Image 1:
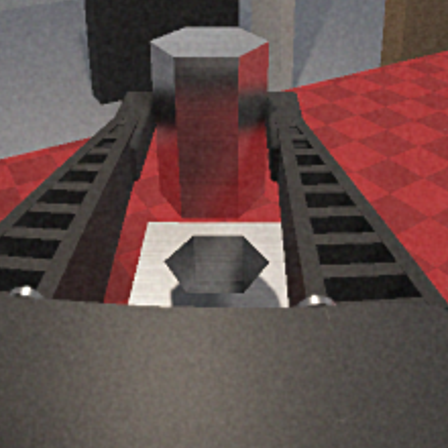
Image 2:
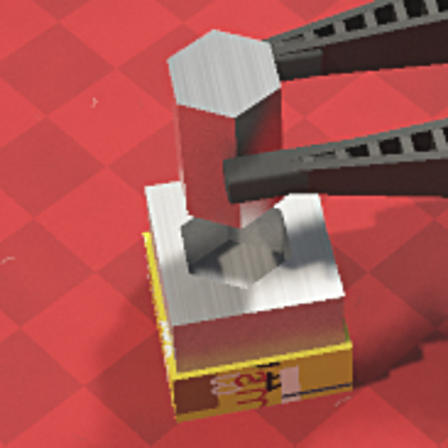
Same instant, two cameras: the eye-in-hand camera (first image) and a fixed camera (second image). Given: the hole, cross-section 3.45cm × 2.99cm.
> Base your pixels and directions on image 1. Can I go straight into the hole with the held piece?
Yes. It's lined up and straight, so push it straight in.
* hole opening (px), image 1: [216, 262]
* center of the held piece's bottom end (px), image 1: [212, 192]
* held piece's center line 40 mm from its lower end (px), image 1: [209, 65]
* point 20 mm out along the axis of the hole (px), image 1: [215, 212]
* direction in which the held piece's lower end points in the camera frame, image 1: [-0.01, 0.92, 0.38]
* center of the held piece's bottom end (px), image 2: [231, 184]
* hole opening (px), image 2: [236, 241]
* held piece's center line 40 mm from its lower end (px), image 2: [224, 90]
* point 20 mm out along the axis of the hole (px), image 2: [233, 197]
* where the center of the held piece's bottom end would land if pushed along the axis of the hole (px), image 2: [235, 243]
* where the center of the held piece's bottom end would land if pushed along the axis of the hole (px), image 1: [214, 261]
